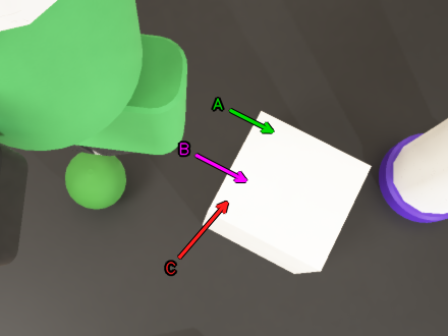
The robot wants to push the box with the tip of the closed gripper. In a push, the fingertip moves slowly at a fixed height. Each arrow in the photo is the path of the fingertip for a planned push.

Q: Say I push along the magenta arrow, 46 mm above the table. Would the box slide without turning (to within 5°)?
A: Yes
